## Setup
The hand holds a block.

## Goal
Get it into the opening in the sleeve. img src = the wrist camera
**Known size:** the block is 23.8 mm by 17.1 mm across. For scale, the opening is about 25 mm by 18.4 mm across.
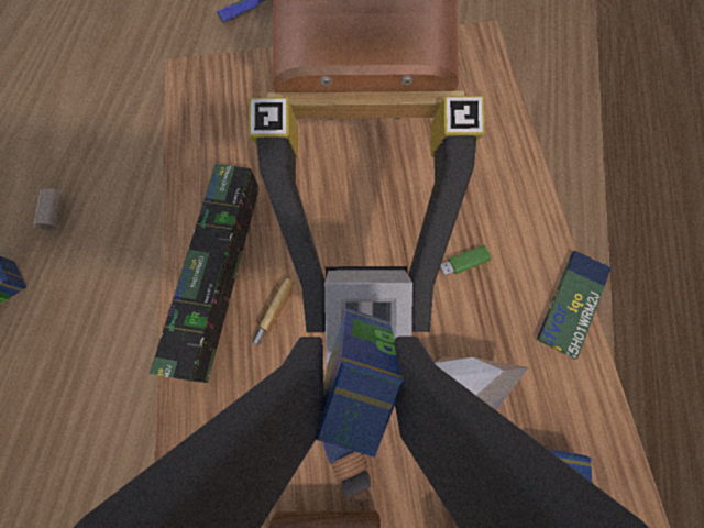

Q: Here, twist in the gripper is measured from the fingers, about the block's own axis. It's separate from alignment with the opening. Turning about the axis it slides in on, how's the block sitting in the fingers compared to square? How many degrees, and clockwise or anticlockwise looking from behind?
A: 18.6 degrees clockwise
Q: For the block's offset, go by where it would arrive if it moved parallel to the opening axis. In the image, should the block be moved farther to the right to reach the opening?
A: Yes
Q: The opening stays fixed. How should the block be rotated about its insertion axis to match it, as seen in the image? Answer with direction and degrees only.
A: counterclockwise 18.6 degrees
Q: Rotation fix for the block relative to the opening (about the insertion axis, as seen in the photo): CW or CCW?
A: CCW
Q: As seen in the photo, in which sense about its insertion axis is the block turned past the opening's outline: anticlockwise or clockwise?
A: clockwise
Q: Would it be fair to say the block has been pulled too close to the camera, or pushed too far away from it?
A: pulled
